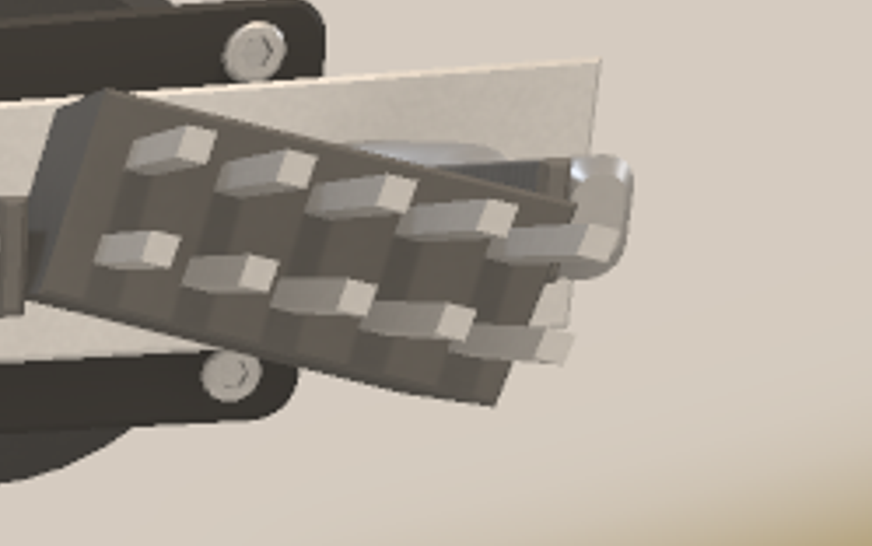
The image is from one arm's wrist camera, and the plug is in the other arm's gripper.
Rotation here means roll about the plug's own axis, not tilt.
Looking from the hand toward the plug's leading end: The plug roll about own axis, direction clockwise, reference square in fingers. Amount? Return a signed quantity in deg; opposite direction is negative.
-17
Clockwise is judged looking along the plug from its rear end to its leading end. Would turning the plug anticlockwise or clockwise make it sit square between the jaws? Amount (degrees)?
Clockwise, 17 deg
